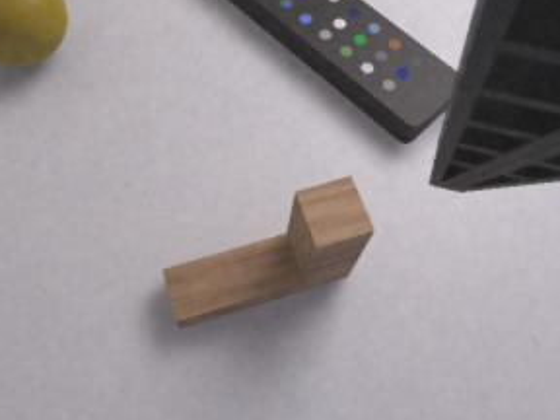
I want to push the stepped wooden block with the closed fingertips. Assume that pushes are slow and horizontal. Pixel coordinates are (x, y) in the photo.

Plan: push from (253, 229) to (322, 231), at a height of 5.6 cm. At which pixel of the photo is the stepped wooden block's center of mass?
(287, 255)

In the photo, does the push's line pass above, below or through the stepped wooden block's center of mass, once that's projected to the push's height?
Through it

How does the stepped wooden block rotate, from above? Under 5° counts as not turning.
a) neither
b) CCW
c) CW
a
